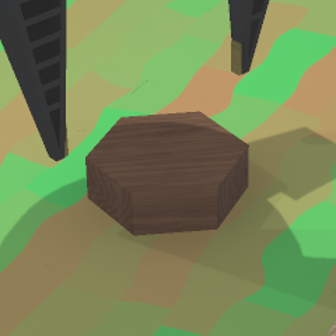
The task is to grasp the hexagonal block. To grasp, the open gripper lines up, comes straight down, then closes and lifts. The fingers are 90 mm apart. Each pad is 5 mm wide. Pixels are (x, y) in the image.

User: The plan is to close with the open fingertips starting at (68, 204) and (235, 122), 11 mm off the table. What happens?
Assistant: It's held firmly, and lifts cleanly.
